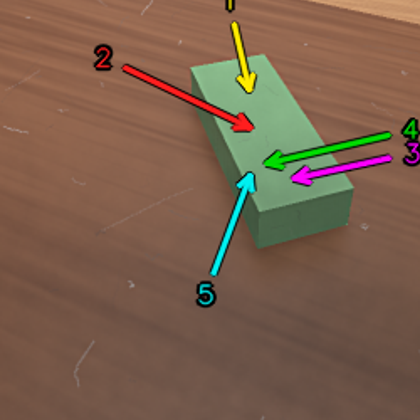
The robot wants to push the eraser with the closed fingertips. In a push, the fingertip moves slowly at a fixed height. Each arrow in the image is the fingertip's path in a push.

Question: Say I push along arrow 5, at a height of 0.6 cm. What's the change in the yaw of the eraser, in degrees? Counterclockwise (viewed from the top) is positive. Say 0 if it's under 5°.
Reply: 10
